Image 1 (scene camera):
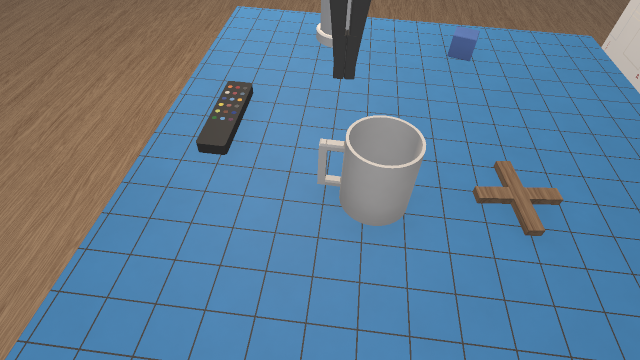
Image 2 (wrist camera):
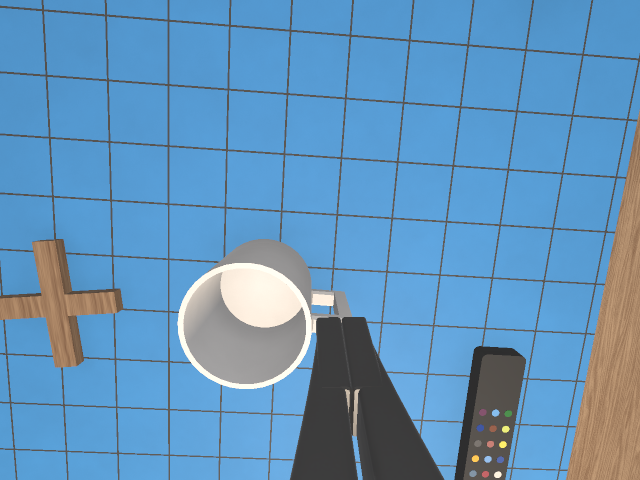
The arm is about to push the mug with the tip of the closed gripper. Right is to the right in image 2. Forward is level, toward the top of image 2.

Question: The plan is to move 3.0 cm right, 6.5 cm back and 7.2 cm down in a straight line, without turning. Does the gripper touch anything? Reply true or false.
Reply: false
